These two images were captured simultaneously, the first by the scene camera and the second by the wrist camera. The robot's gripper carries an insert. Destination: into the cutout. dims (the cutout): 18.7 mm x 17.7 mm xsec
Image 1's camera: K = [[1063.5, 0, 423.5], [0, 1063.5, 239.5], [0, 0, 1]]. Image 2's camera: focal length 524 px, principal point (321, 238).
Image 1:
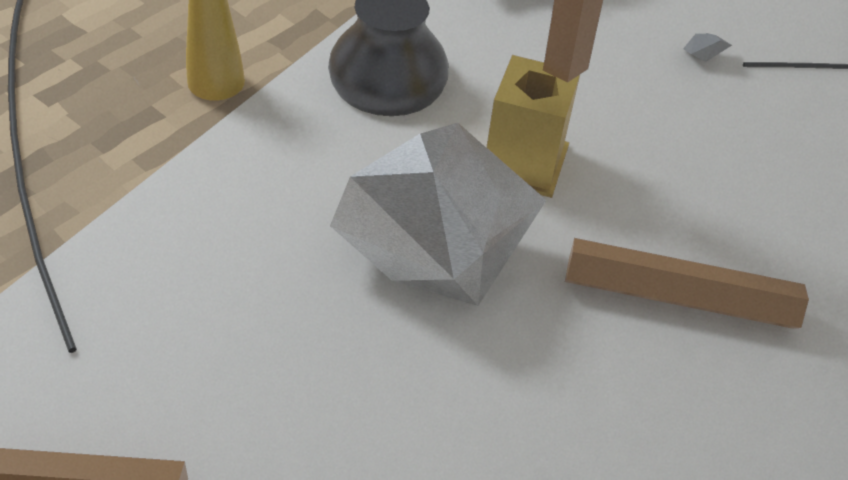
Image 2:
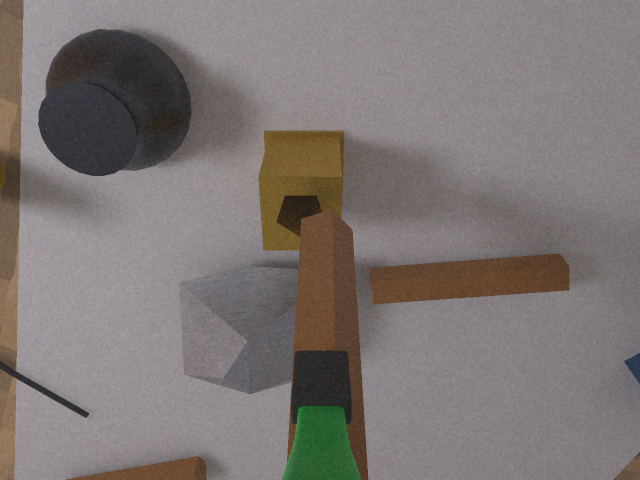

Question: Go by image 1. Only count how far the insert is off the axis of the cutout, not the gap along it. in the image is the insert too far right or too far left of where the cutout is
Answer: too far right
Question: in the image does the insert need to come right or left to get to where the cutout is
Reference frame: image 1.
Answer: left
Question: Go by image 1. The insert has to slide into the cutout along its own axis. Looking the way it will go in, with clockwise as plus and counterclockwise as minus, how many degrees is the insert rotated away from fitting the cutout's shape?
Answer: -21°
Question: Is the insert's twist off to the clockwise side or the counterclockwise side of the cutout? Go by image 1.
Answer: counterclockwise
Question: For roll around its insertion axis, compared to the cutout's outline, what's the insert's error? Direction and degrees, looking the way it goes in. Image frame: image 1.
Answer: Counterclockwise 21°
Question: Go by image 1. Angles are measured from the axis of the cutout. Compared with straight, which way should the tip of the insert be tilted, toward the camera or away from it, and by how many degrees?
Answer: Toward the camera, 9°
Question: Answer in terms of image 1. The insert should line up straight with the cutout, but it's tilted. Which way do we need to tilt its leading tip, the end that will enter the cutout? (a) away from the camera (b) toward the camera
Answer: b
